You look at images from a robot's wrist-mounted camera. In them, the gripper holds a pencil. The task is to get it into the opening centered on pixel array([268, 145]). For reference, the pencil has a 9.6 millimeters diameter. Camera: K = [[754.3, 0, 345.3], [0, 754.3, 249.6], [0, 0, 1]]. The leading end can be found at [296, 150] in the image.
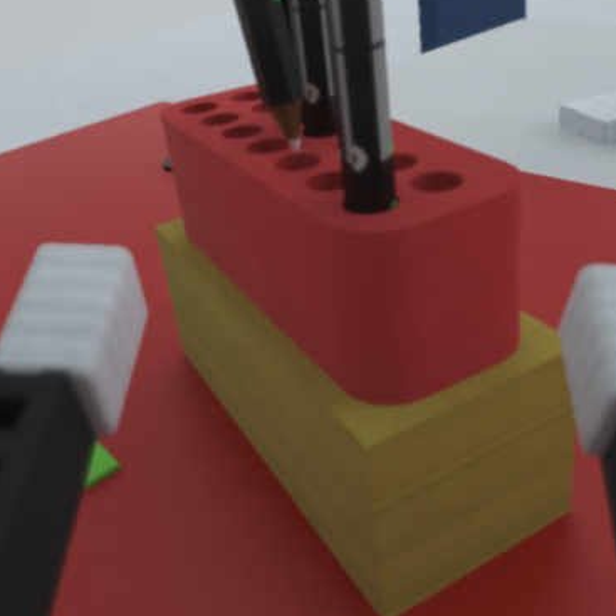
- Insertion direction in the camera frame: [0.10, 0.89, 0.45]
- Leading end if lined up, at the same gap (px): [268, 145]

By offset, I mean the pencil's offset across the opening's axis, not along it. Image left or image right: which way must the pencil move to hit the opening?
Image left
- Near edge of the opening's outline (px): [268, 153]

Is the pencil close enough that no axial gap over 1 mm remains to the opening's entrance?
Yes
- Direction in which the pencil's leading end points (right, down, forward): [0.22, 0.86, 0.45]
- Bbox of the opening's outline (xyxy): [245, 138, 290, 153]
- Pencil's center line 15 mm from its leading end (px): [279, 86]
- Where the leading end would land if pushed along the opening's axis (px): [296, 151]
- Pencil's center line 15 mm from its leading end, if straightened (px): [288, 84]

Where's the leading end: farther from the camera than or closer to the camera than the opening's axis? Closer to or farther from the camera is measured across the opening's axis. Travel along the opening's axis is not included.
Closer
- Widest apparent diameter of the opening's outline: 46 px
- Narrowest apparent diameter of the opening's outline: 14 px

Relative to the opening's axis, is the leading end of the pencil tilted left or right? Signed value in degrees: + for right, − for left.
7.0

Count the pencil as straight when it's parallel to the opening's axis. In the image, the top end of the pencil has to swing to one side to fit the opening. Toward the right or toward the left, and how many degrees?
Toward the right, 7.0°
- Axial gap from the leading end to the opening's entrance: 0.2 mm
